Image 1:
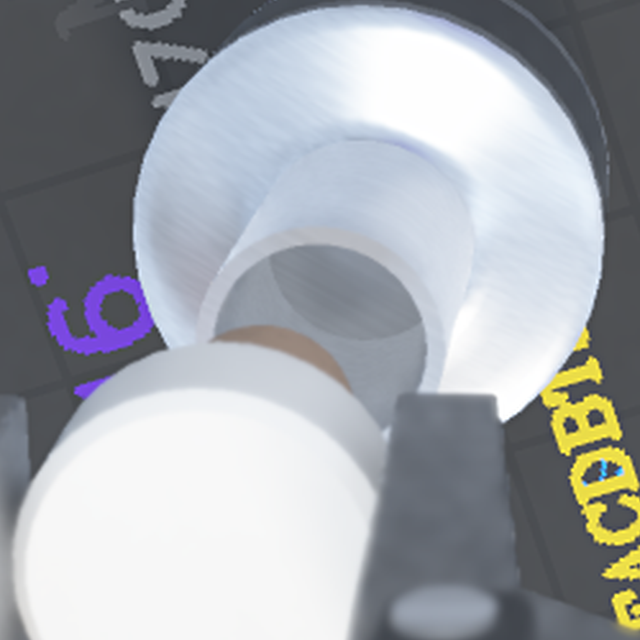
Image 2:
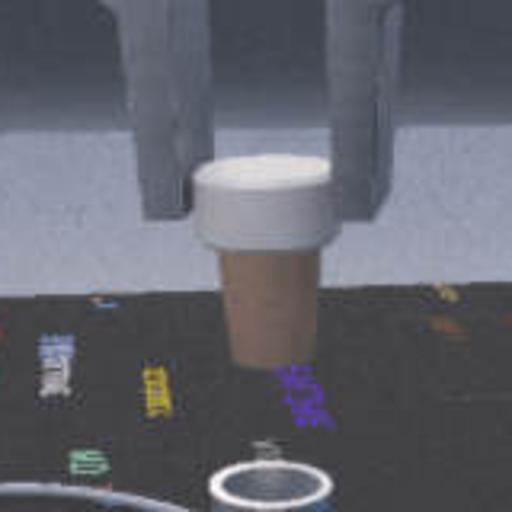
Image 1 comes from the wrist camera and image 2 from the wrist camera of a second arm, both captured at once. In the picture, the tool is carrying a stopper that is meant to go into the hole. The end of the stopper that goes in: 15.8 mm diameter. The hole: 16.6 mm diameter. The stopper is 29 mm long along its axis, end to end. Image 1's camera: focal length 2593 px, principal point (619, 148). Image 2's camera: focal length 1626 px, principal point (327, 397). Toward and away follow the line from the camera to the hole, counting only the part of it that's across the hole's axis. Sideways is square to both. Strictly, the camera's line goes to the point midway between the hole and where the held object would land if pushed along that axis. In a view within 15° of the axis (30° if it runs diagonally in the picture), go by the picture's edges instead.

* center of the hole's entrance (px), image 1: (320, 347)
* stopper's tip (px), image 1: (263, 412)
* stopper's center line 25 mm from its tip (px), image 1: (212, 548)
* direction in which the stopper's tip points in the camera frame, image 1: [-0.01, -0.22, 0.97]
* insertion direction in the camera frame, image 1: [0.02, -0.23, 0.97]
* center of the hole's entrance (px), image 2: (270, 484)
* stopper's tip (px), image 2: (273, 356)
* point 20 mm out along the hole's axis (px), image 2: (270, 365)
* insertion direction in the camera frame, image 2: [-0.01, 0.95, 0.32]
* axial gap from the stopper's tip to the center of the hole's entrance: 22.1 mm
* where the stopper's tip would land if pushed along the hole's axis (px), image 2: (273, 489)
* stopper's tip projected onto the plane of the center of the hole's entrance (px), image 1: (307, 318)
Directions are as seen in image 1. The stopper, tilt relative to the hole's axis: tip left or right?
left
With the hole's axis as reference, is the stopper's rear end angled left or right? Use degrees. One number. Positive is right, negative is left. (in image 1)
2
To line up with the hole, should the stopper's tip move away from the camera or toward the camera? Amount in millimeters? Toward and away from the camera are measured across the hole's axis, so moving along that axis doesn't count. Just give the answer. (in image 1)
away, 1.7 mm
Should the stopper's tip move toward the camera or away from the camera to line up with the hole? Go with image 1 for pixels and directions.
away
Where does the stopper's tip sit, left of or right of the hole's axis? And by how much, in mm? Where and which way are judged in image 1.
left, 1.8 mm
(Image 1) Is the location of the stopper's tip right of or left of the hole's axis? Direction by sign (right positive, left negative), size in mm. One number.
-1.8
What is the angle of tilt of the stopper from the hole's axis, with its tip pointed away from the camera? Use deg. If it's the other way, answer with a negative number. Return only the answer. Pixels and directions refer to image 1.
1
